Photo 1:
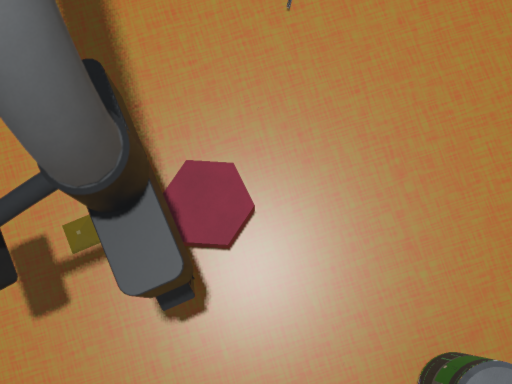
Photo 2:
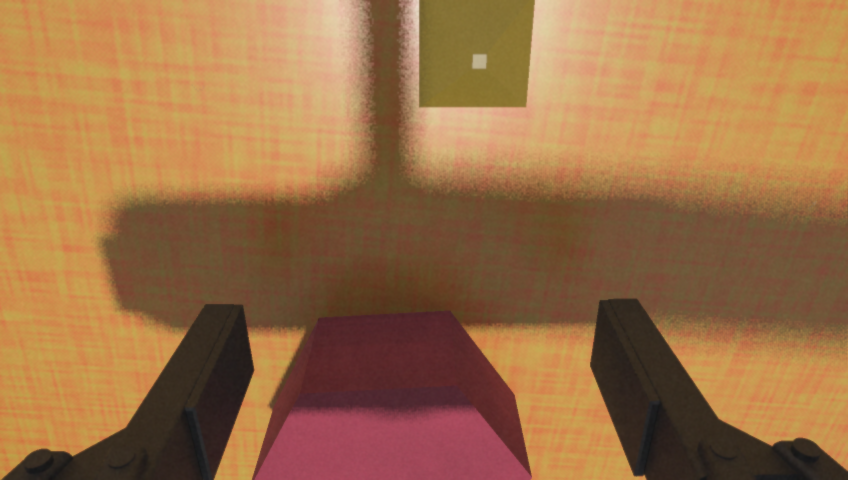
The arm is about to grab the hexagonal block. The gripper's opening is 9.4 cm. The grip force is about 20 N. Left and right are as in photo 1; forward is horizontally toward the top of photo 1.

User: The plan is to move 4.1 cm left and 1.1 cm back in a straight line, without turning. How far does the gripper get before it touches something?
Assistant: All the way
